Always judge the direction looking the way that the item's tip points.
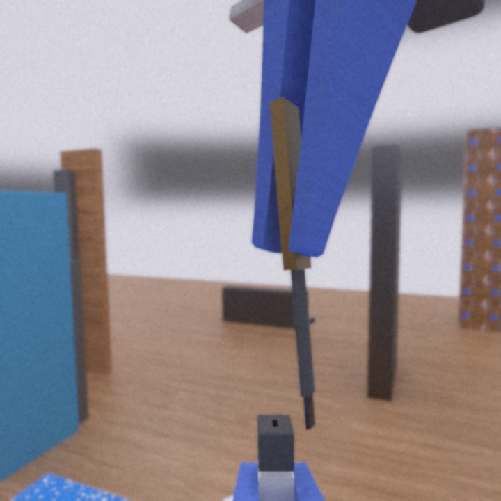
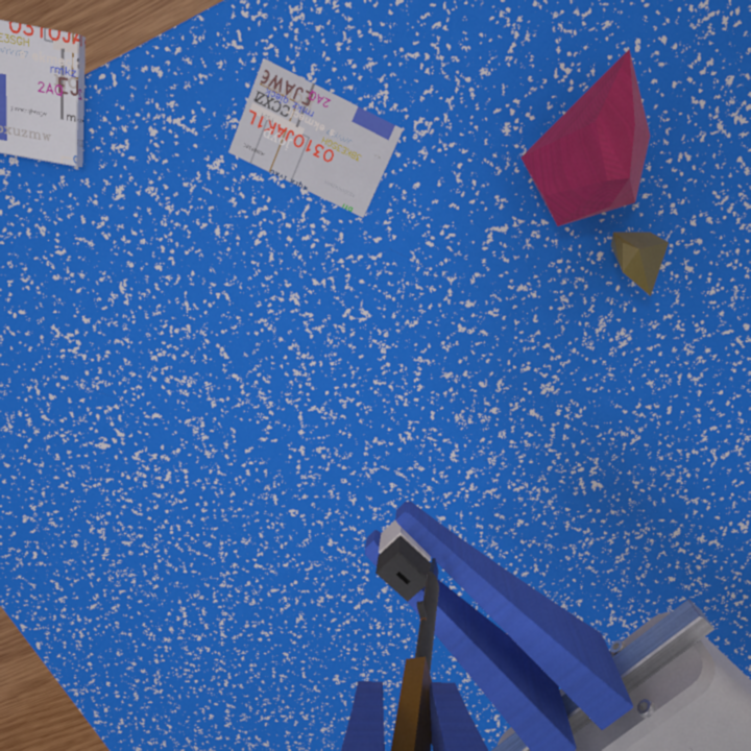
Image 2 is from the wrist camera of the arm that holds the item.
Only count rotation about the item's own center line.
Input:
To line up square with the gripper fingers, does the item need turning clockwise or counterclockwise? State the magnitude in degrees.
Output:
Clockwise, 15°
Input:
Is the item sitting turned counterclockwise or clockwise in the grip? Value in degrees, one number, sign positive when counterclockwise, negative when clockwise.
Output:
15
